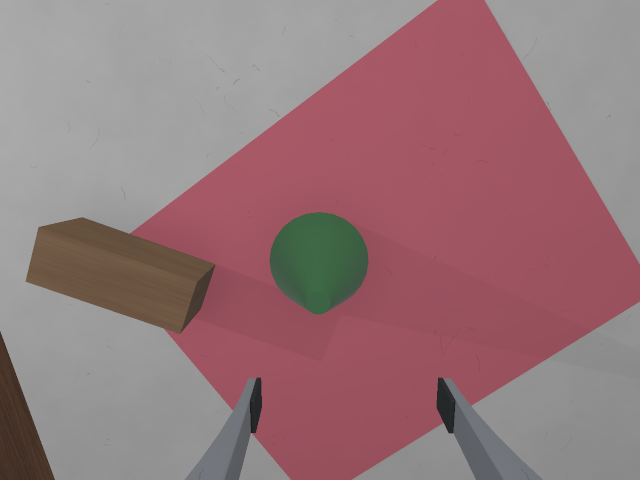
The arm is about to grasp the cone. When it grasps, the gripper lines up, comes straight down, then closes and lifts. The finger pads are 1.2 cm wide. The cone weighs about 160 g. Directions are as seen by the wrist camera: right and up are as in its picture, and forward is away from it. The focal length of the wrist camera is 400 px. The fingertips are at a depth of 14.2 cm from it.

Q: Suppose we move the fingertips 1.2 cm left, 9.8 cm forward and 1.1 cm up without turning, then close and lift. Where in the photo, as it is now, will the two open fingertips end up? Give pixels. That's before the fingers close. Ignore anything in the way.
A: (265, 310) and (368, 310)

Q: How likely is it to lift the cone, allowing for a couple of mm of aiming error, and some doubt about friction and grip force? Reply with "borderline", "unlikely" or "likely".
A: borderline

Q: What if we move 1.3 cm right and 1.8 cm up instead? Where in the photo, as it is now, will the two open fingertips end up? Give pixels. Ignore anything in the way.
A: (297, 340) and (473, 340)

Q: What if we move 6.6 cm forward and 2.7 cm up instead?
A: (280, 292) and (399, 292)

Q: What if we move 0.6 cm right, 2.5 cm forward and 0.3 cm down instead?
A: (285, 376) and (434, 376)

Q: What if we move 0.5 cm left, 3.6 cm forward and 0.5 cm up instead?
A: (262, 349) and (402, 350)
